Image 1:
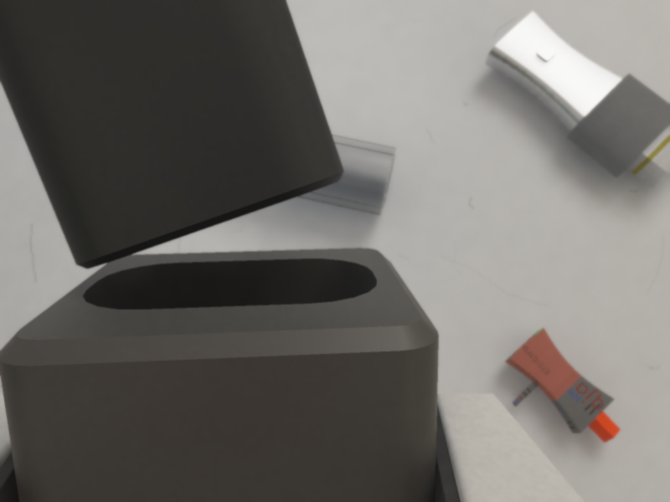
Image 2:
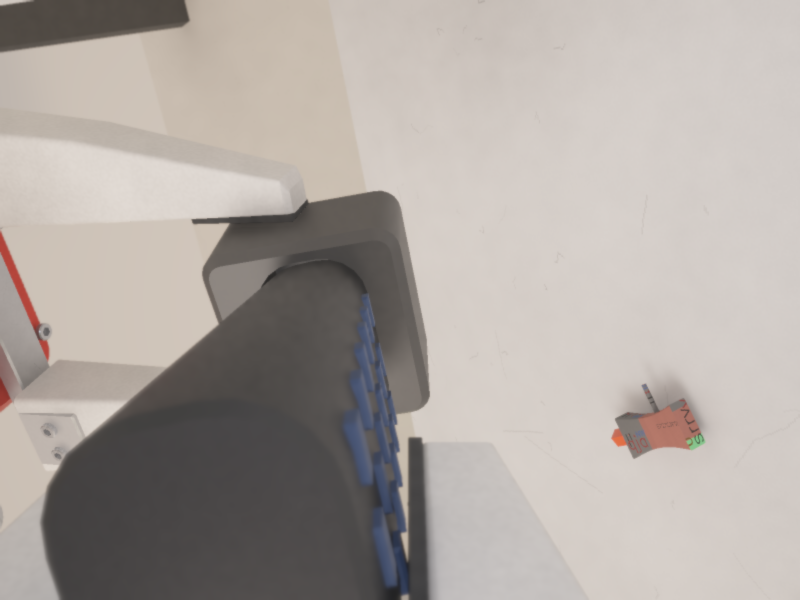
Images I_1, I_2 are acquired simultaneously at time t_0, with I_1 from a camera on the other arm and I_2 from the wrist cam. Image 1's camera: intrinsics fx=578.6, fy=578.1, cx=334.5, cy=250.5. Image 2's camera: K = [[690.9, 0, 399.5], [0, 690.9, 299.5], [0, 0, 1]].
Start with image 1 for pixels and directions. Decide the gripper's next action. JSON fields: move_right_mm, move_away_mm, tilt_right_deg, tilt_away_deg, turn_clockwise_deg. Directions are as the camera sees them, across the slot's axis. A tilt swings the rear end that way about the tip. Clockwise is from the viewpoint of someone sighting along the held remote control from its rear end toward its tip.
{"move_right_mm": 1.7, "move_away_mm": -2.0, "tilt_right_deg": 17, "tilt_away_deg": -8, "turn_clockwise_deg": 2}
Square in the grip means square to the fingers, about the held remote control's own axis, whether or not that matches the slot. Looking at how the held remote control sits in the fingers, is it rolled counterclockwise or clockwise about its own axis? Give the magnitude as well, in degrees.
Counterclockwise, 12.4 deg
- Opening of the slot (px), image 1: (235, 280)
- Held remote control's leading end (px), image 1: (218, 222)
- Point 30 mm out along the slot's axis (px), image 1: (221, 25)
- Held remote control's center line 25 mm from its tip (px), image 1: (144, 25)
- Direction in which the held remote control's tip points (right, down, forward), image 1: [0.33, 0.94, 0.13]
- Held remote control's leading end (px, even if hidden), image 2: (326, 349)
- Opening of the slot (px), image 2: (324, 340)
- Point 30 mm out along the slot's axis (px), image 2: (304, 436)
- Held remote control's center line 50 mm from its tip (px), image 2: (295, 447)
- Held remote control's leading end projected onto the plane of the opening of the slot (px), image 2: (330, 330)
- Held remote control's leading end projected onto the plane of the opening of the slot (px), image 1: (221, 277)
